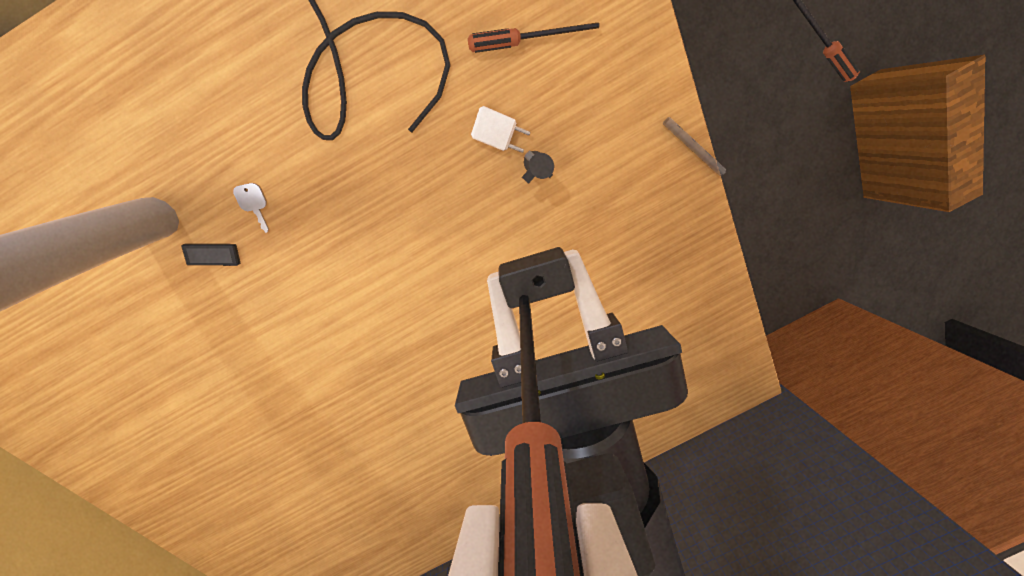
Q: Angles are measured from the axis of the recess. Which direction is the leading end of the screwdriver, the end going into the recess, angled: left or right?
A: right
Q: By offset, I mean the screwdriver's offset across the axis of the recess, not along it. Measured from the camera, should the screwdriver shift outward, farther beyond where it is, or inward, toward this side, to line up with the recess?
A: Inward
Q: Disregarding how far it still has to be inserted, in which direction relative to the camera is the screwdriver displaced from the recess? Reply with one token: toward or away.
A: away
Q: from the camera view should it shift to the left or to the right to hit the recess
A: to the right
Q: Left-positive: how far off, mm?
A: 8 mm
